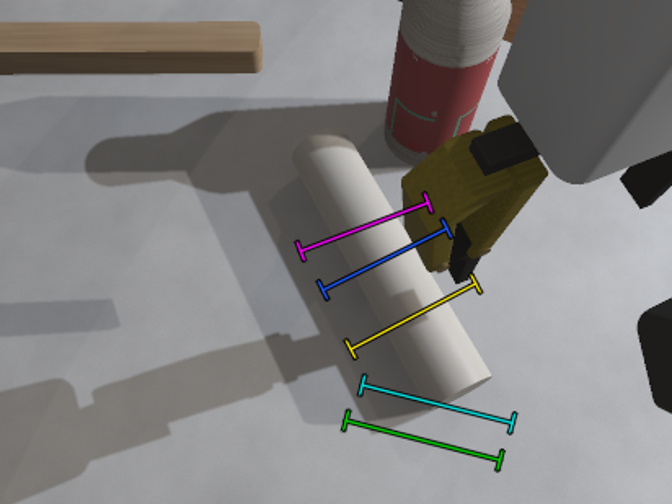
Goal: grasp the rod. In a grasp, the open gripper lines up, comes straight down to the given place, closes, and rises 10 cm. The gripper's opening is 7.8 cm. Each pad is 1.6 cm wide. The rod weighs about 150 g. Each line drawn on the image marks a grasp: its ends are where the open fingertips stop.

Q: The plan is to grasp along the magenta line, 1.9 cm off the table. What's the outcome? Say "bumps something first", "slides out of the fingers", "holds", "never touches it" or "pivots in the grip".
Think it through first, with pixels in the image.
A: Open fingertips: (300, 251) and (428, 202)
Way in: clear.
The fingers overlap it by 1.7 cm from their tips.
Width at the pads: 3.6 cm
Once gripped, the pads press on it about 5° from head-on.
Weight: about 150 g
Center of mass: (384, 261), 2.3 cm horizontally from the middle of where it's gripped
The pads can hold that.
Answer: holds
